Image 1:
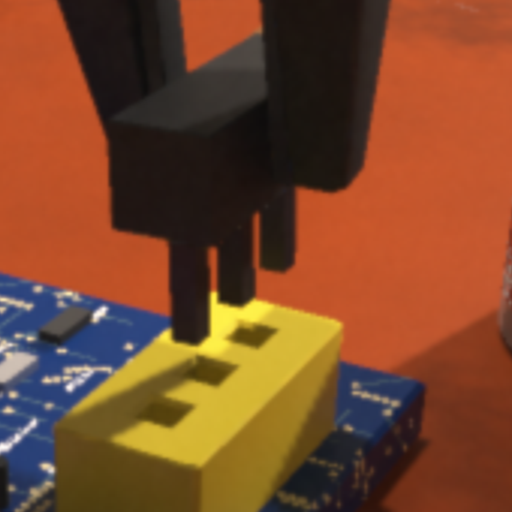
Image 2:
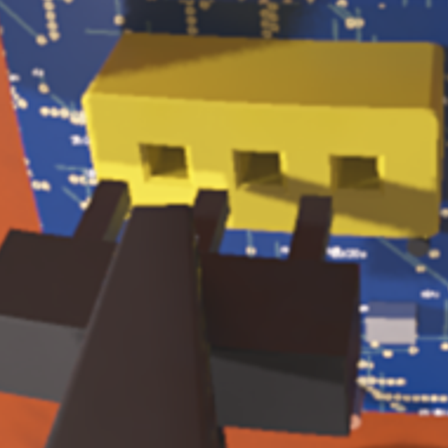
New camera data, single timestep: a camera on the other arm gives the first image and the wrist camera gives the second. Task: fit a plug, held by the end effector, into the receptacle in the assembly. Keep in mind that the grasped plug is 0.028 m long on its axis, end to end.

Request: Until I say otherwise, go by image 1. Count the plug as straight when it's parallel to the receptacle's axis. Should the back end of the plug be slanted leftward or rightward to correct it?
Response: It should be slanted rightward.

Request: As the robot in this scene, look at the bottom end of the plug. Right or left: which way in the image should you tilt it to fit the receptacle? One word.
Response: left

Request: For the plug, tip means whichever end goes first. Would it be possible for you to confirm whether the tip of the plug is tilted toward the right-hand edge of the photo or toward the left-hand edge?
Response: It is tilted toward the right-hand edge.

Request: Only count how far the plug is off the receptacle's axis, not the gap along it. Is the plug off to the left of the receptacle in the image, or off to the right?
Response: It's off to the right.

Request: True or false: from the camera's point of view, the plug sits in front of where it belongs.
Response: False

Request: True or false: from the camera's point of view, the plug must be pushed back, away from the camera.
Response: False
